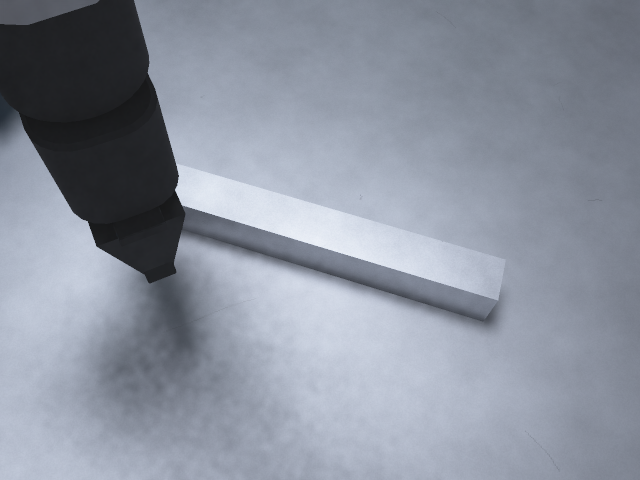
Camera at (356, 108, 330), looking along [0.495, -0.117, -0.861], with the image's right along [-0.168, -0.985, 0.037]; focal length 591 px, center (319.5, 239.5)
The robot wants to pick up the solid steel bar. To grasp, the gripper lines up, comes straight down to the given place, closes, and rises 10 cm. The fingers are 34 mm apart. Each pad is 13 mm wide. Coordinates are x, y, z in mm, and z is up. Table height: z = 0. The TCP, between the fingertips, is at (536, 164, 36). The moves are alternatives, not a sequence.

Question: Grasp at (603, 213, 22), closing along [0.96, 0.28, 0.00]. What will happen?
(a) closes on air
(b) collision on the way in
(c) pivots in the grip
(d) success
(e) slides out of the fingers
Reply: e

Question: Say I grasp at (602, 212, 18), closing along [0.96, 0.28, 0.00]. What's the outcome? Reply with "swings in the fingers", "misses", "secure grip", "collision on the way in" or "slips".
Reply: slips
